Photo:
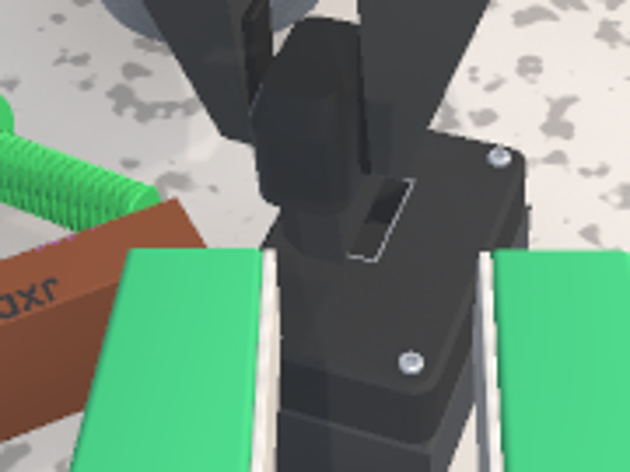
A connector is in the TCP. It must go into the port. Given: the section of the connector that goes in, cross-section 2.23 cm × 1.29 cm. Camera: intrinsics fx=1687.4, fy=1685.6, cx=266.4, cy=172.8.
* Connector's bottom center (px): (331, 214)
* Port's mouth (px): (361, 212)
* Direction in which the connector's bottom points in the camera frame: [0.10, 0.71, 0.70]
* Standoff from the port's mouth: 16.1 mm
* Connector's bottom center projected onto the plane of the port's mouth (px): (333, 273)
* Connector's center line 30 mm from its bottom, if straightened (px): (326, 92)
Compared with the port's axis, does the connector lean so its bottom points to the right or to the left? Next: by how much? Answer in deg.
Right, 2.8 deg
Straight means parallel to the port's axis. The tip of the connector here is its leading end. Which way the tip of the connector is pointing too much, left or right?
It points too much to the right.
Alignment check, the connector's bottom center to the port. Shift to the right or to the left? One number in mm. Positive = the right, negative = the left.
5.7
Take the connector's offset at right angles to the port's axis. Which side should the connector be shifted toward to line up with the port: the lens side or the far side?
the far side
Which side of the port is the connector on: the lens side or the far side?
the lens side
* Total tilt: 2.8 deg
